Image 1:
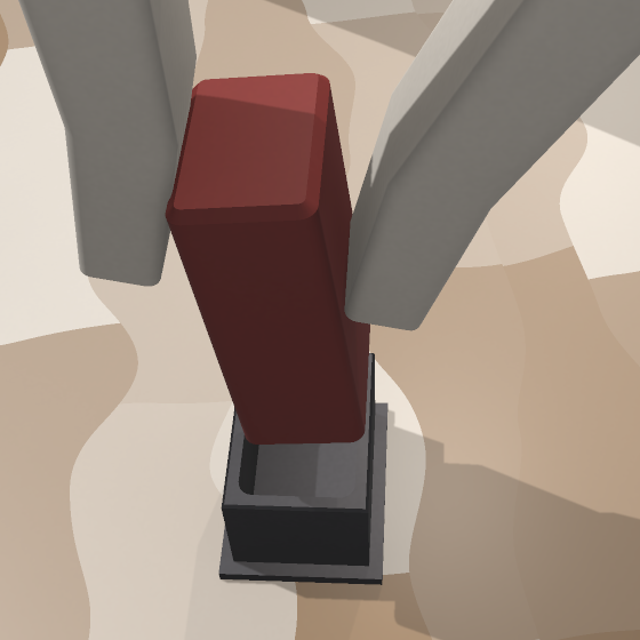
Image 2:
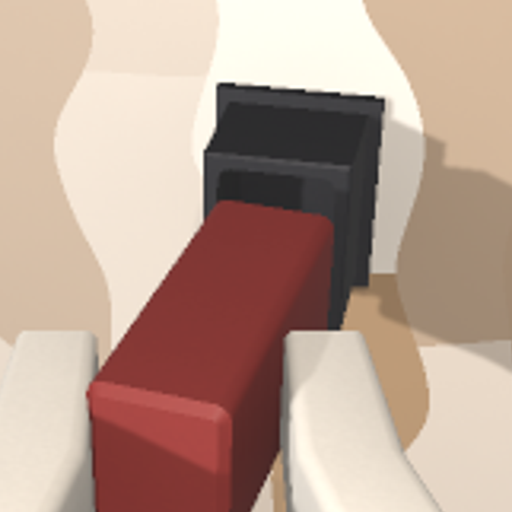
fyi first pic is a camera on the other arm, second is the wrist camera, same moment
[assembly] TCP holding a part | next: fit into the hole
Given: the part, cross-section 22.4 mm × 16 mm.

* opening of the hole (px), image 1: (301, 425)
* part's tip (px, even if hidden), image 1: (311, 377)
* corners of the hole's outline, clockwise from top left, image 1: (253, 359), (361, 362), (354, 498), (236, 494)
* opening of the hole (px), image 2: (273, 247)
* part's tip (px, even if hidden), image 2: (272, 279)
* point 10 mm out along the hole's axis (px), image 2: (259, 284)
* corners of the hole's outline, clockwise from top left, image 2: (217, 167), (336, 180), (326, 323), (215, 309)
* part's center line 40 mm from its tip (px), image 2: (170, 457)
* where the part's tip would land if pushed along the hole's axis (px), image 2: (286, 241)
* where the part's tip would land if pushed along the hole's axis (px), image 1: (314, 418)
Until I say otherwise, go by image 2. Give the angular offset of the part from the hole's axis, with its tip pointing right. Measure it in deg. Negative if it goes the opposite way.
5.7
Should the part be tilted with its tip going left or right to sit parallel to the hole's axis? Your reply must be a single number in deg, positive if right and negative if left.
-5.7
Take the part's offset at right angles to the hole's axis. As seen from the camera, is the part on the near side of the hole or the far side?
near
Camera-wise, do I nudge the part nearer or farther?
farther
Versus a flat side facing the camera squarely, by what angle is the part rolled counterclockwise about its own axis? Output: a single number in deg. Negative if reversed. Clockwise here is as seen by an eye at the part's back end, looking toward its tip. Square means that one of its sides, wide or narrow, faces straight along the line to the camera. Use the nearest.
23.3
